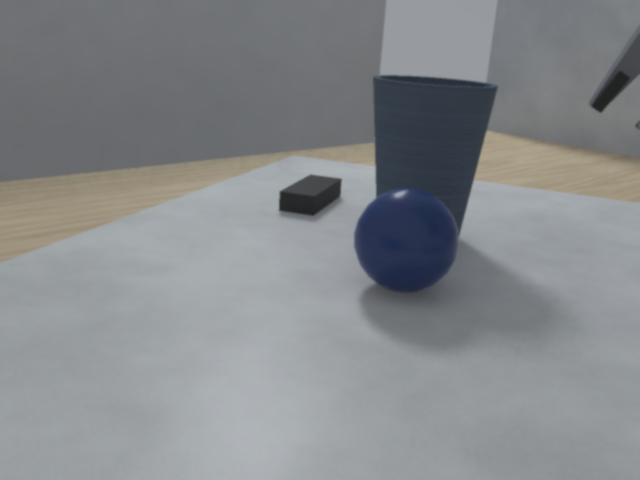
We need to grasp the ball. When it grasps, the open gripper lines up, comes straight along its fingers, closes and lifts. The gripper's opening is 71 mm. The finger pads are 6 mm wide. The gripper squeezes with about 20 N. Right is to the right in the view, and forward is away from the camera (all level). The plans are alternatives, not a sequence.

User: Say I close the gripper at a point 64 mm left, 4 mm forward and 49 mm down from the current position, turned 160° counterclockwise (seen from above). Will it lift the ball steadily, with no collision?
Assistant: No

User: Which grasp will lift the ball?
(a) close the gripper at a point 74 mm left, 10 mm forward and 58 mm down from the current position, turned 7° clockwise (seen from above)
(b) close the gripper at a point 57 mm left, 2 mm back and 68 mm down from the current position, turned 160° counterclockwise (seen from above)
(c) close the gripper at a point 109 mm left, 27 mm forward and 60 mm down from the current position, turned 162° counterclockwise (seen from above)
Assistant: (a)

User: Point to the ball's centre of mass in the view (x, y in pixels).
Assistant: (405, 240)

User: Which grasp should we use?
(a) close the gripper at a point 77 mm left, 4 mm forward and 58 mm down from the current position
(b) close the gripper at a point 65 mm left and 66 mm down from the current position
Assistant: (a)
